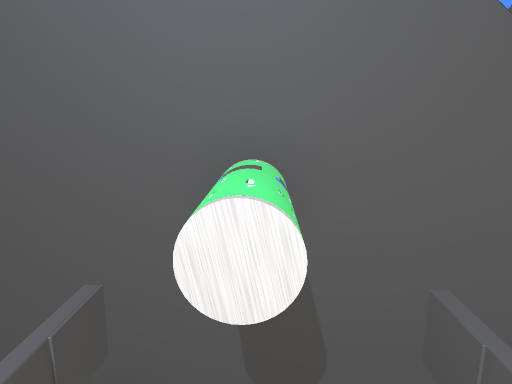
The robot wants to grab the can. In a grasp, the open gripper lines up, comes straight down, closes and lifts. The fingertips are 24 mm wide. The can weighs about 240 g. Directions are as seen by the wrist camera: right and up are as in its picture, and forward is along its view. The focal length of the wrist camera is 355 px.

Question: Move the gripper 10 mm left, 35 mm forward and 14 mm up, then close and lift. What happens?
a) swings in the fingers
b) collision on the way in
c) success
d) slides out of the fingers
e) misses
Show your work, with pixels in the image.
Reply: Open fingertips: (118, 255) and (359, 258)
Their height above the table: 129 mm
Way in: clear.
The fingers overlap it by 5 mm from their tips.
Width at the pads: 52 mm
Once gripped, the pads press on it head-on.
Weight: about 240 g
Center of mass: (248, 217), 1 mm horizontally from the middle of where it's gripped
The pads can hold that.
Answer: c

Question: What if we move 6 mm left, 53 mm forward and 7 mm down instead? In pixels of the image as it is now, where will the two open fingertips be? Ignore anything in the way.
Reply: (140, 292) and (355, 296)

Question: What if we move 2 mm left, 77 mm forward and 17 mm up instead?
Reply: (164, 234) and (351, 236)

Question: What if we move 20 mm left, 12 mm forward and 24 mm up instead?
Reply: (62, 238) and (348, 241)

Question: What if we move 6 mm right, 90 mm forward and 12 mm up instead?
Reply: (184, 240) and (359, 242)

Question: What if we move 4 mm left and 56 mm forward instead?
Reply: (148, 277) and (359, 280)

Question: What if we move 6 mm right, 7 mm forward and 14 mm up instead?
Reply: (133, 270) and (434, 274)
